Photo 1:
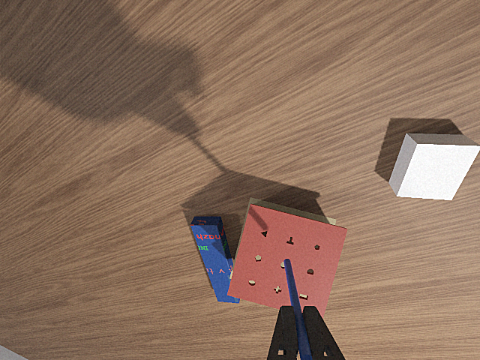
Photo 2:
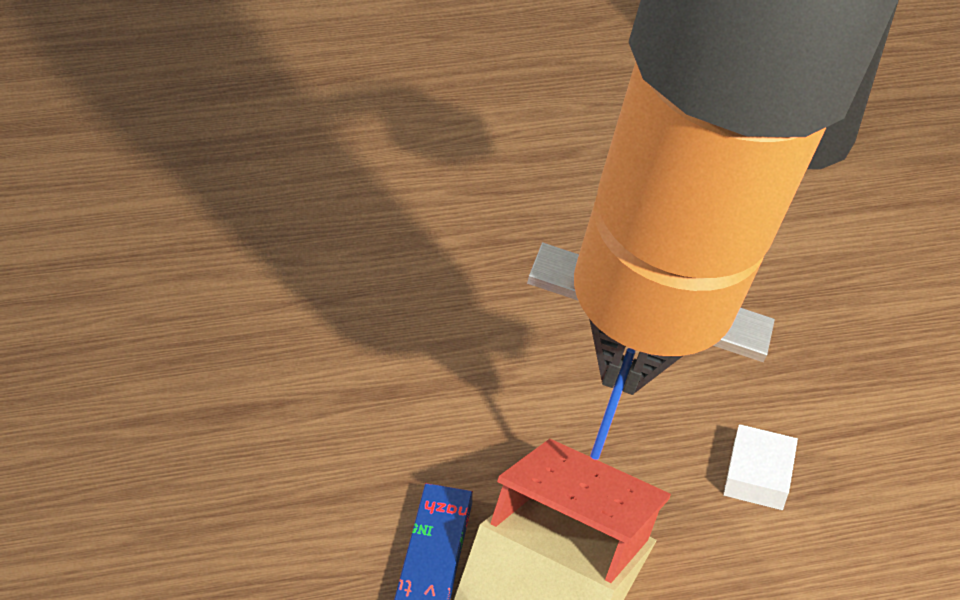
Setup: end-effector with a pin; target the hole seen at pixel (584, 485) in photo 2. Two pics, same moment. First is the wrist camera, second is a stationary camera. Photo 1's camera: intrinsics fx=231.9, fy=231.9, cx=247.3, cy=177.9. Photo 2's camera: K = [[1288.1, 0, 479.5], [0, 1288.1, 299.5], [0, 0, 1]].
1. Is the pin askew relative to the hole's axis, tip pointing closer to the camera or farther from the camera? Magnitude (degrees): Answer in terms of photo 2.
12° farther
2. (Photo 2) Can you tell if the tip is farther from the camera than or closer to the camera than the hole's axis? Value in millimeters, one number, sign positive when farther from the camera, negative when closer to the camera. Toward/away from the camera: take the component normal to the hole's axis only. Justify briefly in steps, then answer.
Photo 2: tip at [594, 456], hole at [584, 485]
Photo 1: tip at [287, 261], hole at [284, 265]
Let g be the gap along the axis, d the offset away from photo 2's camera, and s the offset to the right in photo 2
s ≈ 0.1 mm
In photo 2 it looks 14.1 mm out along the axis: 0.91 g + 0.4 d = 14.1
In photo 1 it looks -1.6 mm out along the axis: 0.39 g - 0.88 d + 0.27 s = -1.6
Solving: g = 12.3 mm, d = 7.3 mm
Answer: 7.3
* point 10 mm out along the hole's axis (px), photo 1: [286, 272]
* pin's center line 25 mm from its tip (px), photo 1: [292, 290]
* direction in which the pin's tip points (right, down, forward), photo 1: [0.05, -0.23, 0.97]
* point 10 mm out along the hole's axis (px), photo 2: [590, 466]
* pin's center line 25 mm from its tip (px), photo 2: [609, 413]
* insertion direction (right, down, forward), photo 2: [-0.28, 0.91, 0.30]
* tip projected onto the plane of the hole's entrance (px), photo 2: [586, 479]
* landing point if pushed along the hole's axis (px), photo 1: [284, 254]
